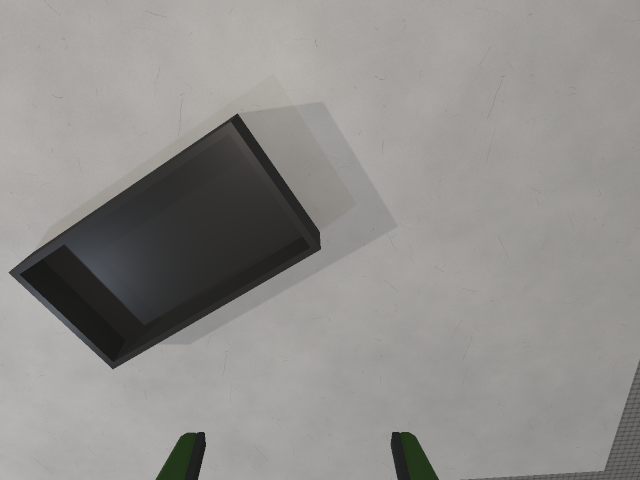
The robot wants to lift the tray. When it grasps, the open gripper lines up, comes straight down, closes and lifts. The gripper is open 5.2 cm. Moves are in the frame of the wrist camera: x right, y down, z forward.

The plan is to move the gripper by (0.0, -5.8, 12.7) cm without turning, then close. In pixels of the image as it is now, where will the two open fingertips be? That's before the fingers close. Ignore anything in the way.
(263, 235) and (355, 236)

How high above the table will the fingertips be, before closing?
0.7 cm

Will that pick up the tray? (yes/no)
yes

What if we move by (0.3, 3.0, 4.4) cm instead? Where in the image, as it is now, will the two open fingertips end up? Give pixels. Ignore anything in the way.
(244, 464) and (381, 463)

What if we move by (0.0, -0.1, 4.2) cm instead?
(234, 386) and (373, 386)
